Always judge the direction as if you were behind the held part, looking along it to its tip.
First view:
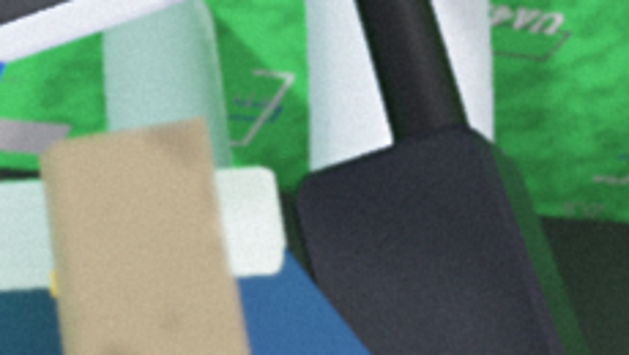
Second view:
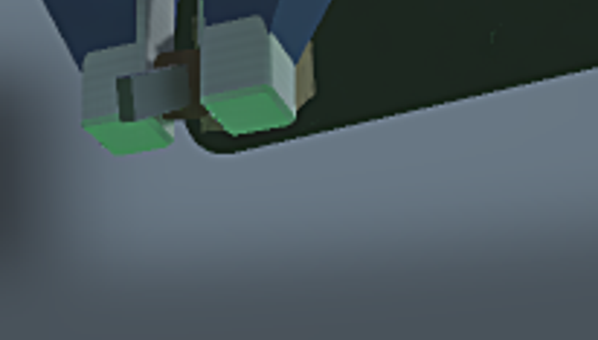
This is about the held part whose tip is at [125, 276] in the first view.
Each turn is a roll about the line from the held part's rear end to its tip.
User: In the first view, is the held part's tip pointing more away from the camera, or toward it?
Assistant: away
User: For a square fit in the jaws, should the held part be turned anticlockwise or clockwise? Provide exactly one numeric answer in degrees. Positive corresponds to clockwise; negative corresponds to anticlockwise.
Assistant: 6
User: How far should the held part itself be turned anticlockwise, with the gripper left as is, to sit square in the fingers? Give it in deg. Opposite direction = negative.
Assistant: -6
